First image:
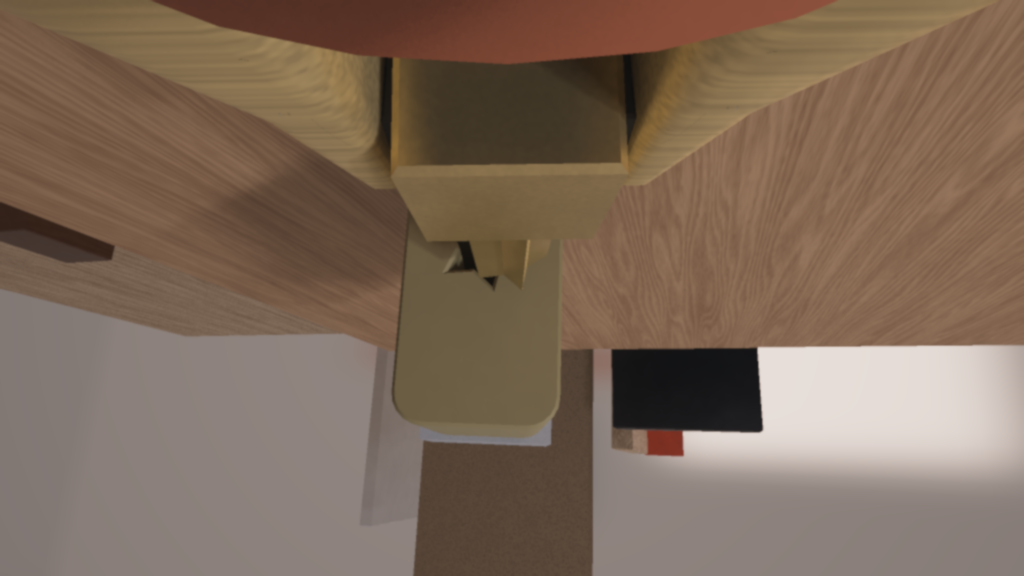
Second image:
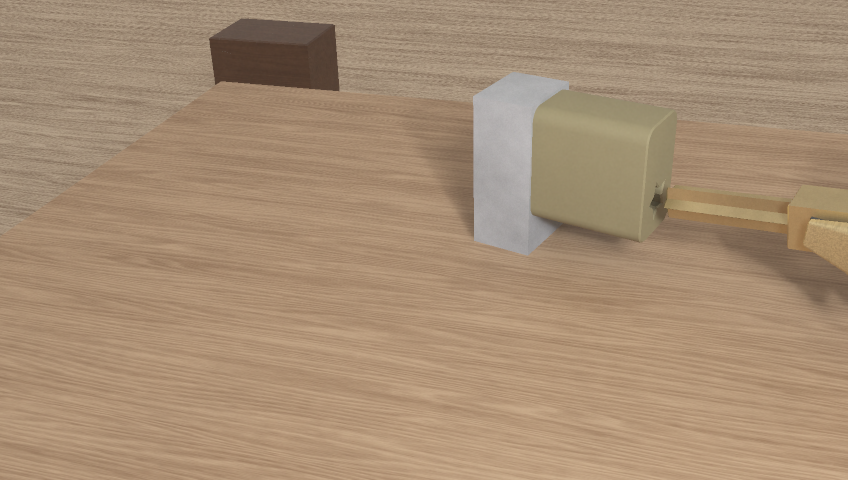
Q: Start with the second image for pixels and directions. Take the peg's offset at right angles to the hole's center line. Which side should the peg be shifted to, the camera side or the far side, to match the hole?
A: The far side, 11 mm.
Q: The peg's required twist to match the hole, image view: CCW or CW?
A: CW
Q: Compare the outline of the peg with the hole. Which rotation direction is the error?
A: Counterclockwise
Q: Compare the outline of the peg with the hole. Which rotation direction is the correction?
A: Clockwise
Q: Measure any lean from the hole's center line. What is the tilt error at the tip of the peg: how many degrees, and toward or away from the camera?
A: 3° away from the camera
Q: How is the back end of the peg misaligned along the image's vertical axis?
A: Tilted up
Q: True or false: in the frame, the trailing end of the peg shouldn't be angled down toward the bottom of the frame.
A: False
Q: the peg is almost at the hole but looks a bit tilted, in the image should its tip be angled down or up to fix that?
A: its tip should be angled up.
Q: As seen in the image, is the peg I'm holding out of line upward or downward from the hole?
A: upward
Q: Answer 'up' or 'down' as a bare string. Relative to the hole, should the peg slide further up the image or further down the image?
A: down
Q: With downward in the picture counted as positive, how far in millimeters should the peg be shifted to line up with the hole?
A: +1 mm
